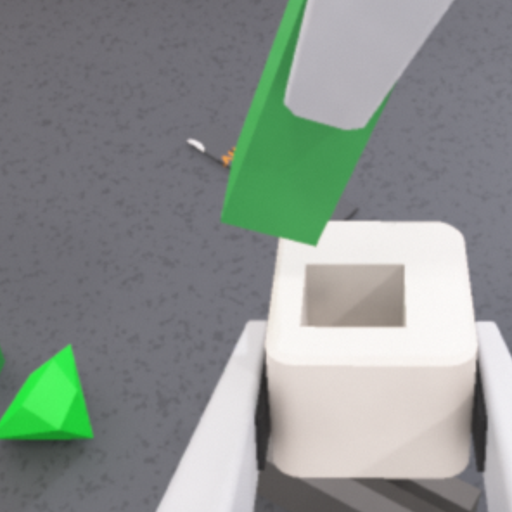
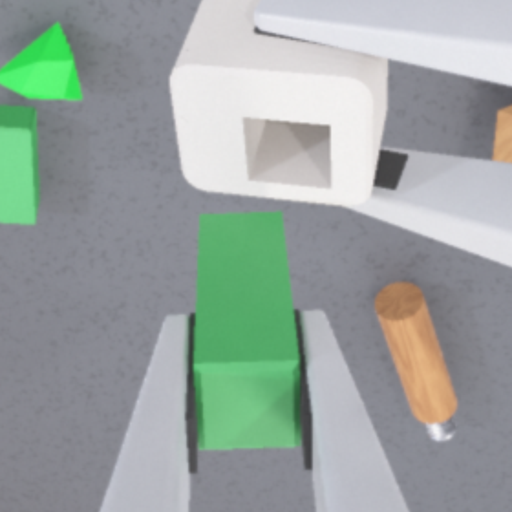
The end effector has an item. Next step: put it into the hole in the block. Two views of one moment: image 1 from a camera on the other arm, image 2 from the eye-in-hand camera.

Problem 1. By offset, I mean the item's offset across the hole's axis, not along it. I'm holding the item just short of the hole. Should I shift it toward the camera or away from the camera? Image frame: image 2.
I should shift it toward the camera.

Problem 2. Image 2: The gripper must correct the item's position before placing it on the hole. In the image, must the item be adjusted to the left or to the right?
To the right

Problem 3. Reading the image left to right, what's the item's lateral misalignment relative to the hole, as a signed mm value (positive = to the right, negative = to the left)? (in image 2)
-3.4 mm

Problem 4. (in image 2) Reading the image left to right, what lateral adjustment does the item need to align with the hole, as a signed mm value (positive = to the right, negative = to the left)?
+3.4 mm

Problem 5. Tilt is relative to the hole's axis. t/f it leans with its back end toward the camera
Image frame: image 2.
true

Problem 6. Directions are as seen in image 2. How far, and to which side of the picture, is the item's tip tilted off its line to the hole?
8.8° to the left

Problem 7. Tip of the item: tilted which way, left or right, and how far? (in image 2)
8.8° to the left

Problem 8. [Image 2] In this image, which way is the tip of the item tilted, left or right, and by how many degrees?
Left, 8.8 degrees
